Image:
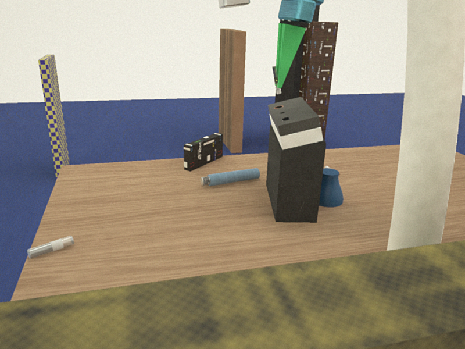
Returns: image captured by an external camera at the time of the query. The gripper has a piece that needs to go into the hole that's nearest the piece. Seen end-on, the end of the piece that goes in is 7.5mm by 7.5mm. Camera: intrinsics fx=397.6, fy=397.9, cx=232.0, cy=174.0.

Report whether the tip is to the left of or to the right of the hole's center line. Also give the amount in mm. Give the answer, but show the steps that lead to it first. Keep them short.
Tip at [278, 93], hole at [282, 112]
Gap along the axis ≈ 29.0 mm
Pushed straight in, it lands at [282, 111]
Its miss has a component of 0.6 px to the right
Scale that way ≈ 0.65 px/mm
Offset = 0.6 / 0.65 = 0.9 mm
So: 0.9 mm right
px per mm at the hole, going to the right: 0.7
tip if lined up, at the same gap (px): [278, 94]
